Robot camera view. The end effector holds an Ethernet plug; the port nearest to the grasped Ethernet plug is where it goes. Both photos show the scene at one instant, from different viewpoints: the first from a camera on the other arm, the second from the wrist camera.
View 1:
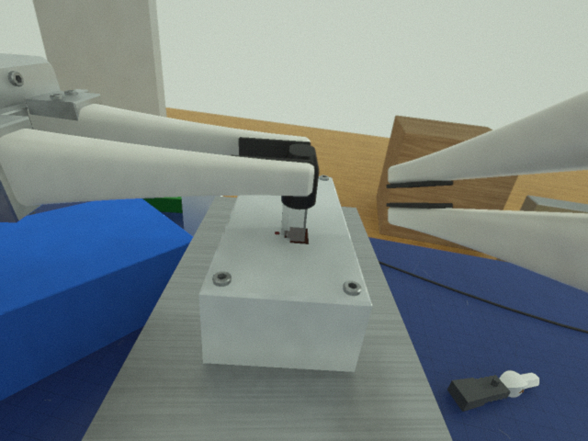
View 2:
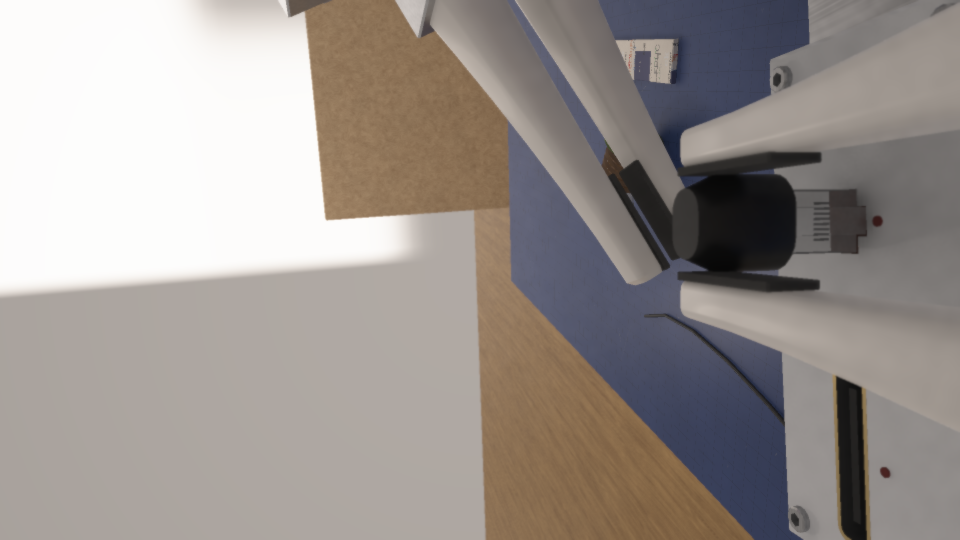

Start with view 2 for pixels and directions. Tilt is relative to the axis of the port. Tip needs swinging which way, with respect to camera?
Toward the camera.

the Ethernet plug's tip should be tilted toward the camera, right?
yes

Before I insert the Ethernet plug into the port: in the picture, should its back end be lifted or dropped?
Dropped

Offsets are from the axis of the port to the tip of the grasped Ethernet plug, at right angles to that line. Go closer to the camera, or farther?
Farther.

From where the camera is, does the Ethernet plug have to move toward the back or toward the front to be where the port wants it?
back

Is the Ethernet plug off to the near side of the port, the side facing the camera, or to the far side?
near
